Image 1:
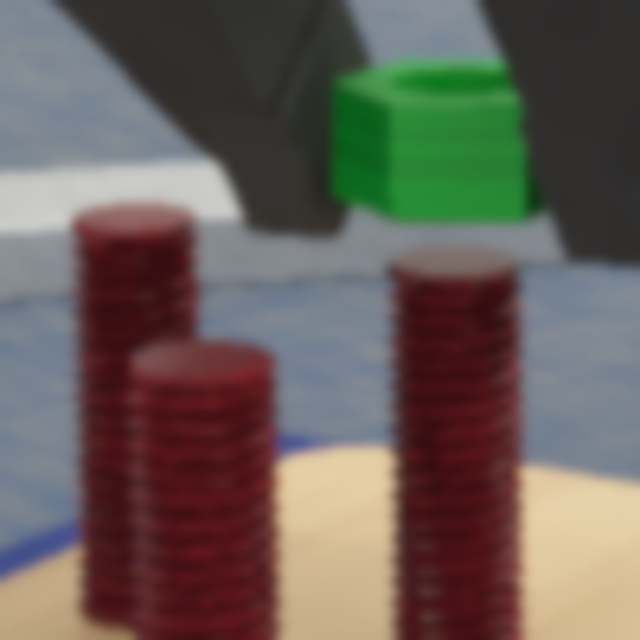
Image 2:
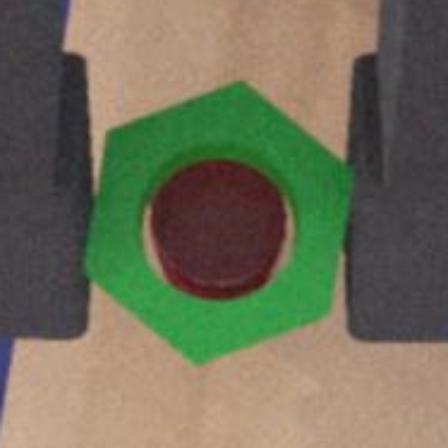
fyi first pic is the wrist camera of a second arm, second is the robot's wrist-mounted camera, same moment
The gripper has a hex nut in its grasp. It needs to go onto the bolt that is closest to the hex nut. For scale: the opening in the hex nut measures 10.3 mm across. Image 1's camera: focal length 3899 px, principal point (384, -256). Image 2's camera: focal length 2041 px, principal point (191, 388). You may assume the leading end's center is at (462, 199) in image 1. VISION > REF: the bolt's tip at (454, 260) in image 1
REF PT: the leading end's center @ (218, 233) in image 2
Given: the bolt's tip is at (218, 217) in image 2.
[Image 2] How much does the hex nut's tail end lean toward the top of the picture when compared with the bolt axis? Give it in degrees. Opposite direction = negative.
0

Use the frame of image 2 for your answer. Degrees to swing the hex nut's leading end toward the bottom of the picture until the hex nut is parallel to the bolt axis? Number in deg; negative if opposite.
0

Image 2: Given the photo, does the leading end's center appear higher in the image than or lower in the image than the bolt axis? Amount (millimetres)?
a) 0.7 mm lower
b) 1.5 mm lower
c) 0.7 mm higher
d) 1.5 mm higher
b

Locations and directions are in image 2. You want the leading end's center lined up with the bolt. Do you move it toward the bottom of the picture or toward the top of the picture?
up
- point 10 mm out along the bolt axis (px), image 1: (453, 121)
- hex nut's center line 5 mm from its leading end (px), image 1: (461, 130)
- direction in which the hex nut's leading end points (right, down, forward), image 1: [0.01, 0.99, 0.10]
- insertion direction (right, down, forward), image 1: [0.01, 0.99, 0.10]
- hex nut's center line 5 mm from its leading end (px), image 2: (218, 226)
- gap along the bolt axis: 4.1 mm
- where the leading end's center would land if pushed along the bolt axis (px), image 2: (218, 238)
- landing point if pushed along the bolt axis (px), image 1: (462, 255)
